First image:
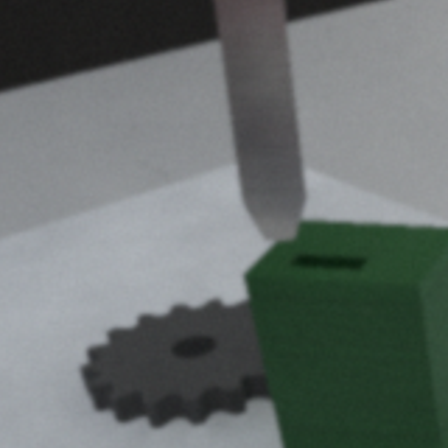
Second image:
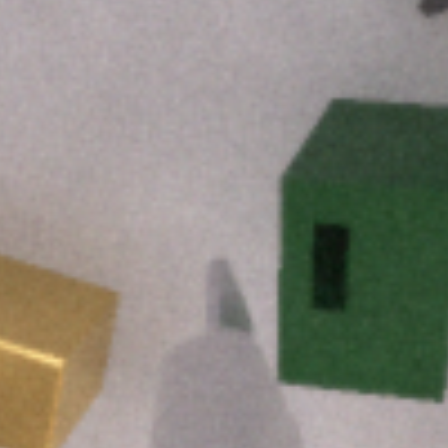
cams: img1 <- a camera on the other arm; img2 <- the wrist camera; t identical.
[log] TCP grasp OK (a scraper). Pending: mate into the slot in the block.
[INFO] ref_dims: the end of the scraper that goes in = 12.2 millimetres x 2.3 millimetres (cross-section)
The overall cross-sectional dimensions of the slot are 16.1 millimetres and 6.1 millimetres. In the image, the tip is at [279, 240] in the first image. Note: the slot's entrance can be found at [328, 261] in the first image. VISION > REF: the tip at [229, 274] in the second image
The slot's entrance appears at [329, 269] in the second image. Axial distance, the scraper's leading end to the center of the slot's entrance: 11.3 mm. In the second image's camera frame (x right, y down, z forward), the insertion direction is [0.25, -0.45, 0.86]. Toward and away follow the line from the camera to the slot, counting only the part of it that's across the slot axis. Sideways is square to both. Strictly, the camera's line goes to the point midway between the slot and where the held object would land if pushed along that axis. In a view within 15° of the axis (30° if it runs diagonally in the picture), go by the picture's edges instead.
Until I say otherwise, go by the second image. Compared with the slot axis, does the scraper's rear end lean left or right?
Right

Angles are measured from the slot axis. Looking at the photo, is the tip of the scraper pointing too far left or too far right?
It's pointing too far left.

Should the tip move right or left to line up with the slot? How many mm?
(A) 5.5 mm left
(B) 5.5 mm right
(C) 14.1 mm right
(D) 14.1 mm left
C

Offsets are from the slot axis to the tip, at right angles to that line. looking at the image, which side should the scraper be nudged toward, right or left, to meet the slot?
right

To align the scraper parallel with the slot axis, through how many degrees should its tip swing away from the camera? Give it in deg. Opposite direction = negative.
-9

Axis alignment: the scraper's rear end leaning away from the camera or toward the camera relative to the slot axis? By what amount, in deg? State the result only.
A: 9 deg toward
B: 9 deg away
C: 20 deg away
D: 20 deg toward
A

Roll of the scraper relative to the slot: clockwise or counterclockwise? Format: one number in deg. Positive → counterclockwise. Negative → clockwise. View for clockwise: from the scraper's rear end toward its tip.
+24

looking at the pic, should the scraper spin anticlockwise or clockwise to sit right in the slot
clockwise
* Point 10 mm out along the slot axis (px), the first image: [320, 218]
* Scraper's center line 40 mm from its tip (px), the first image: [253, 30]
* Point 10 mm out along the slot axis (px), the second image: [317, 293]
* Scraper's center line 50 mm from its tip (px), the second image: [231, 413]
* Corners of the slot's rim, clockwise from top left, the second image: [312, 223], [348, 226], [345, 313], [310, 309]
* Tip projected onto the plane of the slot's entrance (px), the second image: [246, 248]
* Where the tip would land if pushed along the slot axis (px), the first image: [290, 290]

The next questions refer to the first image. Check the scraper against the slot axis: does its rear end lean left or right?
Right
